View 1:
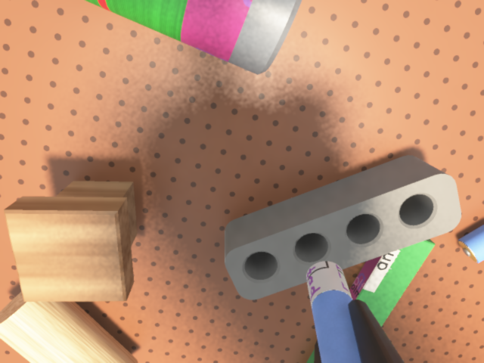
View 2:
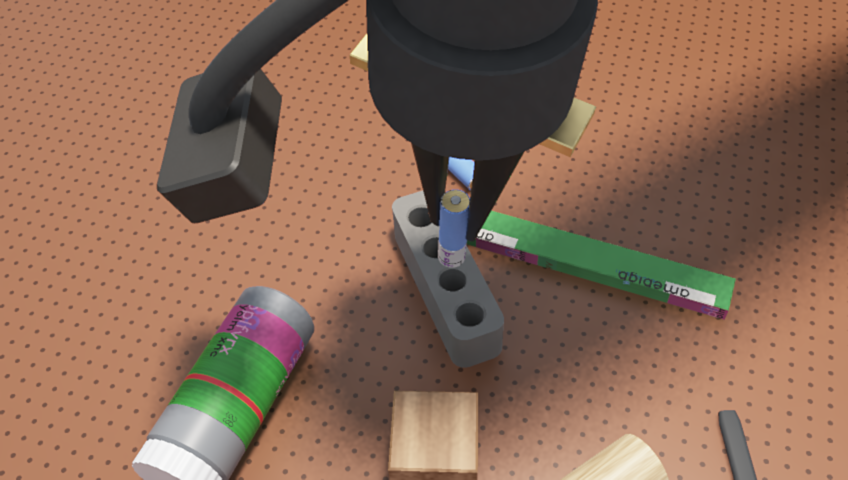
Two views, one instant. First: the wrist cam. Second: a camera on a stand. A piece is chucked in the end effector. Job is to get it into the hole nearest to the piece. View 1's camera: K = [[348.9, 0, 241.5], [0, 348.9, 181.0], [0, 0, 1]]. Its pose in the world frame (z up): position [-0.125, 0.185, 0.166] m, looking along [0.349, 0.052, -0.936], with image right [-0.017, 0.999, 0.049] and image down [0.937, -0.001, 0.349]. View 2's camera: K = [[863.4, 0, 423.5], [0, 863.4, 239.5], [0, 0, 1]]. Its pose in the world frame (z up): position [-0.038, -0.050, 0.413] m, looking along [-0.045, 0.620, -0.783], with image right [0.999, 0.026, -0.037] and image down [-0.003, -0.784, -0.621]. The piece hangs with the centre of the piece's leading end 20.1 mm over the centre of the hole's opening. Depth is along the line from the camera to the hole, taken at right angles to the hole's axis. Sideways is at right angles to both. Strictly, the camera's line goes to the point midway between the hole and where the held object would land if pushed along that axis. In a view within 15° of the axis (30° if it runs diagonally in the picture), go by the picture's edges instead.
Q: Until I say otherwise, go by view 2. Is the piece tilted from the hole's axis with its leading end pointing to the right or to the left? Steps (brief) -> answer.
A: Leading end at [451, 256]
50 mm back along its center line: [455, 201]
If it were straight, that would be at [450, 193]
The difference has a component of 5.3 px to the right
At about 2.1 px/mm, that's 5.3 / 2.1 = 2.5 mm
Its back end leans asin(2.5 / 50) = 3° that way, so its leading end points to the left
Answer: Left
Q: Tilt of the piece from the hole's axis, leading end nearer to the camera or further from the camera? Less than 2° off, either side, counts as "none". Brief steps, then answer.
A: Leading end at [451, 256]
50 mm back along its center line: [455, 201]
If it were straight, that would be at [450, 193]
The difference has a component of 7.7 px nearer to the camera
At about 1.58 px/mm, that's 7.7 / 1.58 = 4.9 mm
Its back end leans asin(4.9 / 50) = 6° that way, so its leading end points further from the camera
Answer: Further
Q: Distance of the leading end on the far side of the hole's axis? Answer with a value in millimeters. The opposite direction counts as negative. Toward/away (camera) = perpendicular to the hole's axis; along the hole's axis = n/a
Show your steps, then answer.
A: View 2: leading end at [451, 256], hole at [452, 278]
View 1: leading end at [324, 275], hole at [312, 249]
Let g be the gap along the axis, d the offset away from view 2's camera, and s the offset to the right in view 2
s ≈ -0.4 mm
In view 2 it looks 11.8 mm out along the axis: 0.59 g + 0.81 d = 11.8
In view 1 it looks 0.2 mm across the axis (right is positive): 0.91 d - 0.41 s = 0.2
Solving: g = 19.9 mm, d = 0.0 mm
Answer: 0.0
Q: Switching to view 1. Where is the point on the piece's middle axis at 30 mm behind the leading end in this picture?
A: [340, 337]
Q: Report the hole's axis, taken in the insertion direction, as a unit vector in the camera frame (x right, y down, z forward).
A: [-0.05, -0.35, 0.94]
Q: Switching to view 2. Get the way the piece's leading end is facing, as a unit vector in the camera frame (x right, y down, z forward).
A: [-0.01, 0.54, 0.84]
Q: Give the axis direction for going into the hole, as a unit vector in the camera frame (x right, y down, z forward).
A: [0.04, 0.62, 0.78]
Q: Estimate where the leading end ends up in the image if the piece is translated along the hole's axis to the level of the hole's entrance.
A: [452, 278]
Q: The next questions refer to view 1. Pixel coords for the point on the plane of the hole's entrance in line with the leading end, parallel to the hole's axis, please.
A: [312, 248]
